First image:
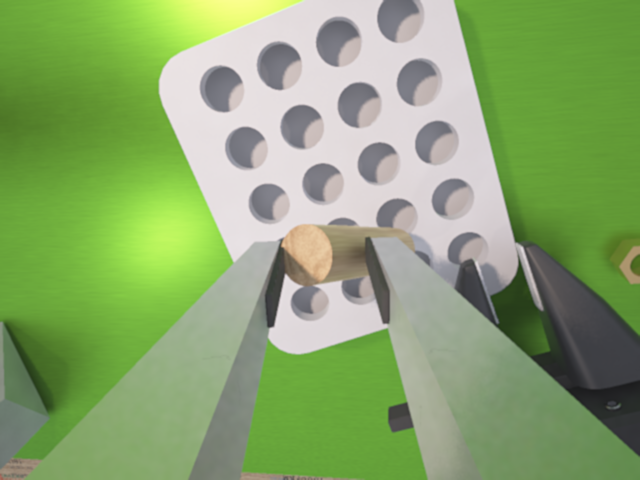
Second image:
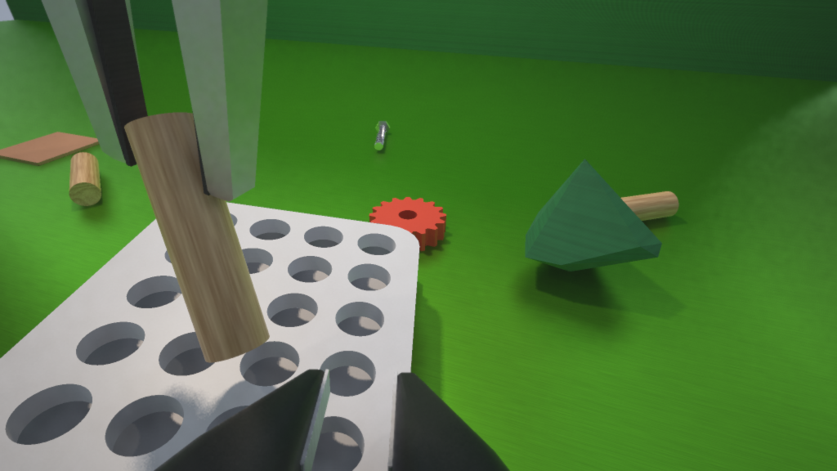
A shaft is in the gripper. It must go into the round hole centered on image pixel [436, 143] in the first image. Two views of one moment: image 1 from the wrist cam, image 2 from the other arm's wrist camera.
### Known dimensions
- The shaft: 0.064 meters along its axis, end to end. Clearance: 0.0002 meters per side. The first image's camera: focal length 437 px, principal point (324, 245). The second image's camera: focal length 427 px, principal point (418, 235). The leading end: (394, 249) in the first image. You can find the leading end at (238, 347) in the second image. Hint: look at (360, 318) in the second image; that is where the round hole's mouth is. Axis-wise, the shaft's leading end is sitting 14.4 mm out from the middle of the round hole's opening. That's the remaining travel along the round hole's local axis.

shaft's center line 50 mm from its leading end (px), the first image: (330, 253)
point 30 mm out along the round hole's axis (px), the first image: (456, 149)
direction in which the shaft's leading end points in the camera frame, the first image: [0.52, -0.02, 0.85]
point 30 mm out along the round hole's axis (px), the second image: (365, 251)
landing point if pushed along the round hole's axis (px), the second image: (242, 380)
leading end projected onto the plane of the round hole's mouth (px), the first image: (389, 239)

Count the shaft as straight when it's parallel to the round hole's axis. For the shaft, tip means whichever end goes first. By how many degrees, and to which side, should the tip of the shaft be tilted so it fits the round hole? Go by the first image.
30° to the left

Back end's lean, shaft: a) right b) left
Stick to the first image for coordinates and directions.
b

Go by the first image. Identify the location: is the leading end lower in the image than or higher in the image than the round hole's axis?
lower

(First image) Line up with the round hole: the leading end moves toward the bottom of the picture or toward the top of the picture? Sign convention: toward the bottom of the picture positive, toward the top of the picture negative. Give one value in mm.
-40.9

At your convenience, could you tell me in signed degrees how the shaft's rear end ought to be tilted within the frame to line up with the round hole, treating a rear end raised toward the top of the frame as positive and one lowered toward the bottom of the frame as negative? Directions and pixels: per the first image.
-14°

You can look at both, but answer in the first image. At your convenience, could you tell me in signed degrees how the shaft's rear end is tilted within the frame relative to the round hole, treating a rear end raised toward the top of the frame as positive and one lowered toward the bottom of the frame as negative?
+14°

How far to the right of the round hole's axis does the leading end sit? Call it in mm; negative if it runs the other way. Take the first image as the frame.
-17.2

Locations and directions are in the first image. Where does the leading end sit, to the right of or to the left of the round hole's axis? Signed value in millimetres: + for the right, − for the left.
-17.2
